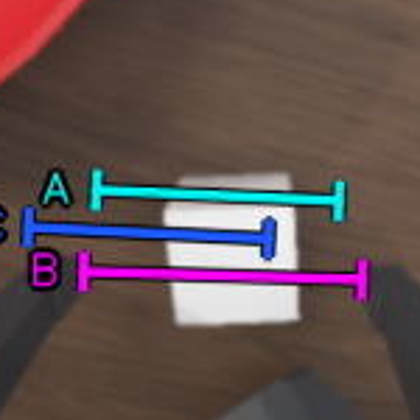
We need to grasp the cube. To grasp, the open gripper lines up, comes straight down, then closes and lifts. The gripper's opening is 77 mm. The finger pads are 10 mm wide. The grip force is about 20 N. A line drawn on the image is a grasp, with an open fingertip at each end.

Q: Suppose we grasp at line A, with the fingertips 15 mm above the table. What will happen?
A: It's held firmly, and lifts cleanly.
